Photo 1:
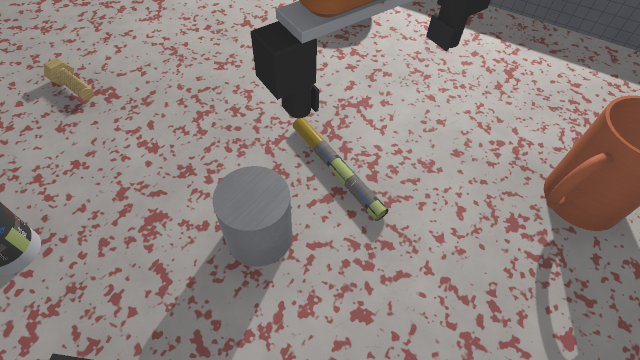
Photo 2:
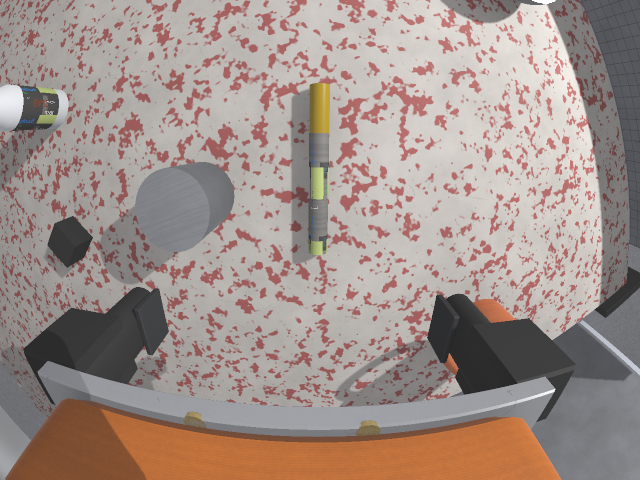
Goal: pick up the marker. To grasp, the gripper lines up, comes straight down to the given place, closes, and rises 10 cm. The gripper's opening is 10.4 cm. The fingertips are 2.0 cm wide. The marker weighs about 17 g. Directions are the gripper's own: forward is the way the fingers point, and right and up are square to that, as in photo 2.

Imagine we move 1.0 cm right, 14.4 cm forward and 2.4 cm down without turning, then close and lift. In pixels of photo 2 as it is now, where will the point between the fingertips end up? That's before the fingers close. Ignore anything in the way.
[317, 250]

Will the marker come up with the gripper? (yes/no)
no

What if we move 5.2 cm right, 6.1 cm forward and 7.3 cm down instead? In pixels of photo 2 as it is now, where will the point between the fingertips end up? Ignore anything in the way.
[380, 360]

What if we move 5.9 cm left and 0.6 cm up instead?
[146, 296]

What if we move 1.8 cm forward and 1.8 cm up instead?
[297, 255]

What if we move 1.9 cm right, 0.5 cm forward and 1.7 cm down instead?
[343, 347]

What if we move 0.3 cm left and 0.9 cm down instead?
[287, 338]

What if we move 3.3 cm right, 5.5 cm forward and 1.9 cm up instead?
[364, 230]

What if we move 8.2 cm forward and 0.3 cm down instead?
[302, 251]

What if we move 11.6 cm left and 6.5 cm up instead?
[32, 159]
